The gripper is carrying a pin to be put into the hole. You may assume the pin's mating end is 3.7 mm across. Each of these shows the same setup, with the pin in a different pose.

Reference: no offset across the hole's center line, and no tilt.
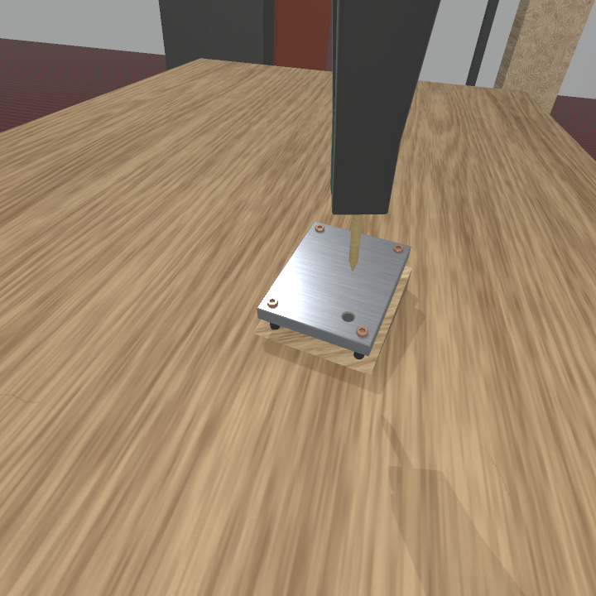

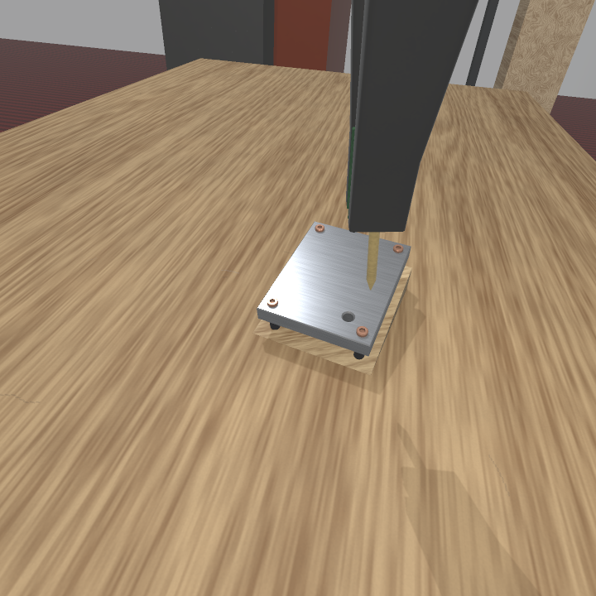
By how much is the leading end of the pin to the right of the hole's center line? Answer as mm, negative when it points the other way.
+8
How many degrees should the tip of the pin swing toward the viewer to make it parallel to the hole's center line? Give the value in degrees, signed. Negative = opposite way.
-4

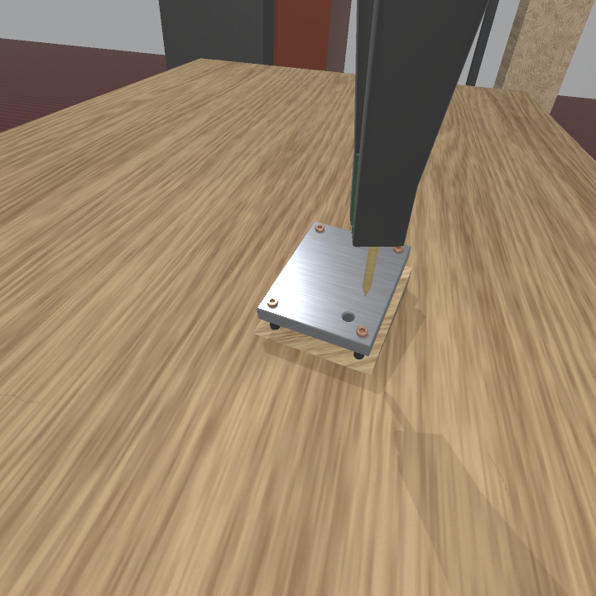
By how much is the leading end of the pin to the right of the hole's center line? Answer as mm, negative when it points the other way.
+6
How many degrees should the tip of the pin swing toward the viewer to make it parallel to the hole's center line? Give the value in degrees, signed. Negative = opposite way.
-3

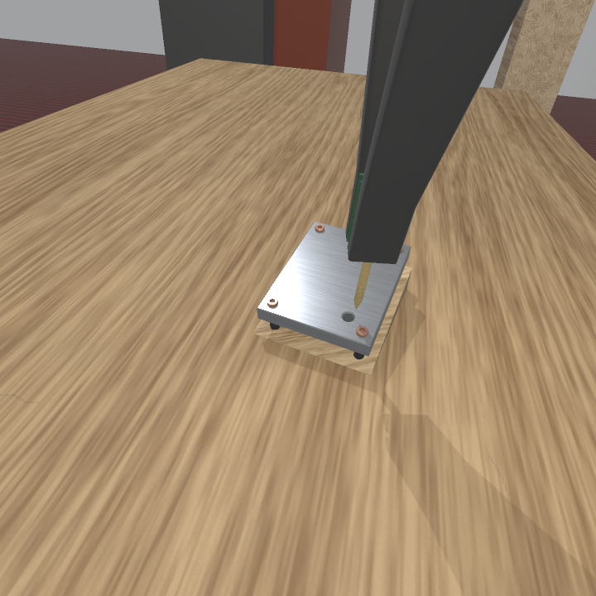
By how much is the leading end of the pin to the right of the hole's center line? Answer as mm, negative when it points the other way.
+3
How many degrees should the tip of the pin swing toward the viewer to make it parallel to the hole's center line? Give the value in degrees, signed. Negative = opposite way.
-4

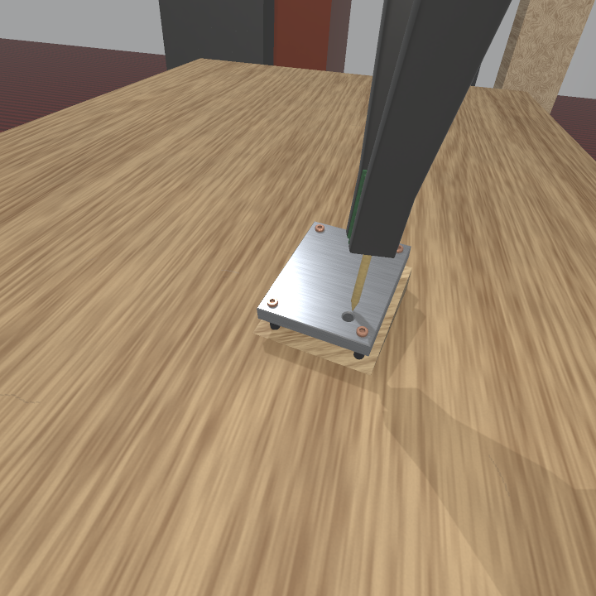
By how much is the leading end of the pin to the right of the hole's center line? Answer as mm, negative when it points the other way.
+2
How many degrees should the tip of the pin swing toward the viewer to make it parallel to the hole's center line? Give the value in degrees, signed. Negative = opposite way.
-13

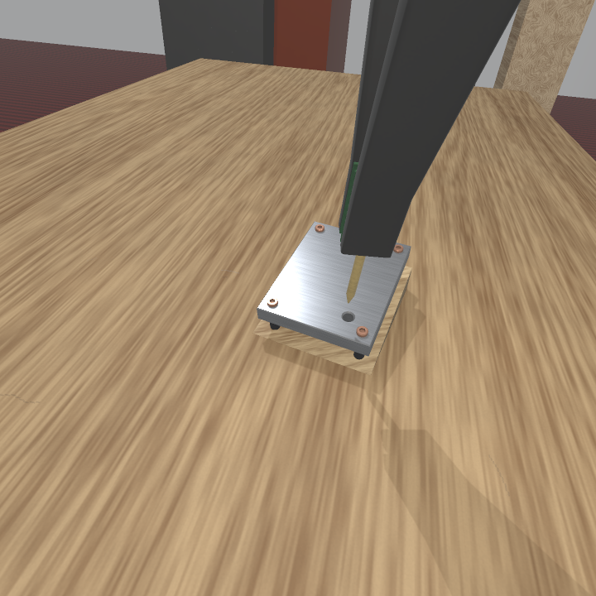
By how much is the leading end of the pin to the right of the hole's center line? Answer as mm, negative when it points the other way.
-1
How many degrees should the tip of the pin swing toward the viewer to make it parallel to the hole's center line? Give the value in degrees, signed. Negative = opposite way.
-3

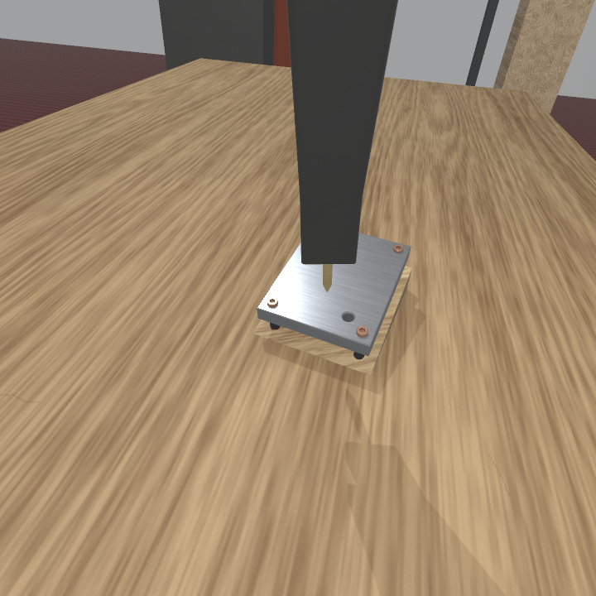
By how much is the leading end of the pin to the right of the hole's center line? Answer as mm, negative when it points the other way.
-10
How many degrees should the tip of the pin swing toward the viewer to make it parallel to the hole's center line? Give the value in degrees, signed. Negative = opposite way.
+9

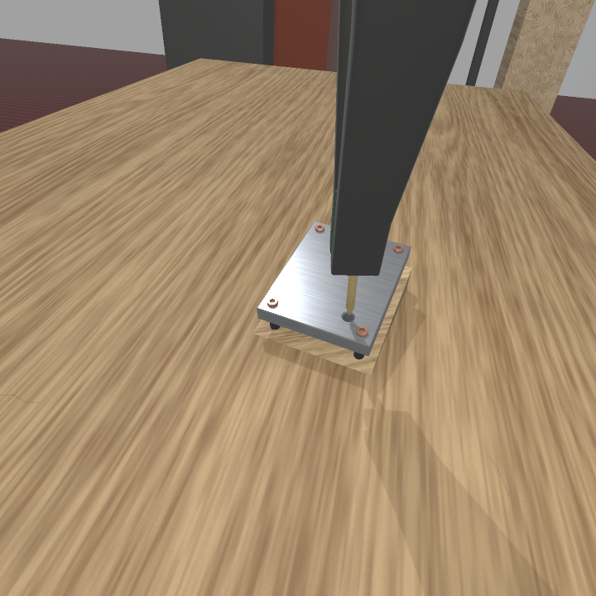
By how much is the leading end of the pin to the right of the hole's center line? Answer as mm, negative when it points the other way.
0
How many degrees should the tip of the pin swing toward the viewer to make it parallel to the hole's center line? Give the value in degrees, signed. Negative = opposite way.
0
